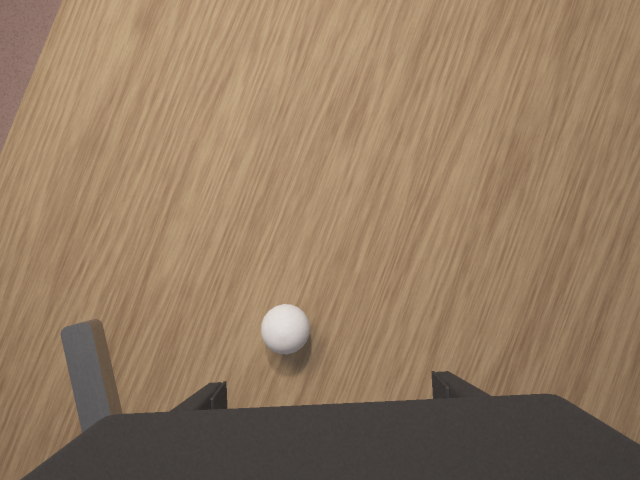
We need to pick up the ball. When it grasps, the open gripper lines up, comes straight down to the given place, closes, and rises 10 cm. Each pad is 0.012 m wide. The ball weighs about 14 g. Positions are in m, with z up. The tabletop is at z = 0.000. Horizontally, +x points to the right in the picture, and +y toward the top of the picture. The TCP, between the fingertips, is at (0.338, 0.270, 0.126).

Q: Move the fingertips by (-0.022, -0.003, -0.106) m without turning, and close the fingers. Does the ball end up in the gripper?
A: Yes

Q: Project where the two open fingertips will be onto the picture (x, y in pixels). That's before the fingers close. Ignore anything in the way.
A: (234, 340) and (356, 334)

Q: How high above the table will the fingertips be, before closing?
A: 0.021 m

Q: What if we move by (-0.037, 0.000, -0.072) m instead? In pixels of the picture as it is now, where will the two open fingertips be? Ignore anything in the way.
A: (198, 349) and (338, 342)

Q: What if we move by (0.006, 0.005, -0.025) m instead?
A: (251, 364) and (428, 355)

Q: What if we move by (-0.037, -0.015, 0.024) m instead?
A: (108, 463) and (350, 451)

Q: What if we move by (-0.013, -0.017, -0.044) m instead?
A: (223, 393) and (384, 385)

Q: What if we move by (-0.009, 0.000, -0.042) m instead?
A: (230, 364) and (392, 356)

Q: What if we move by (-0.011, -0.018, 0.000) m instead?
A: (202, 435) and (406, 425)

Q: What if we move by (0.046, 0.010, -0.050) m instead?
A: (330, 341) and (486, 334)

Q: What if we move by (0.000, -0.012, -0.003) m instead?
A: (229, 419) and (429, 409)
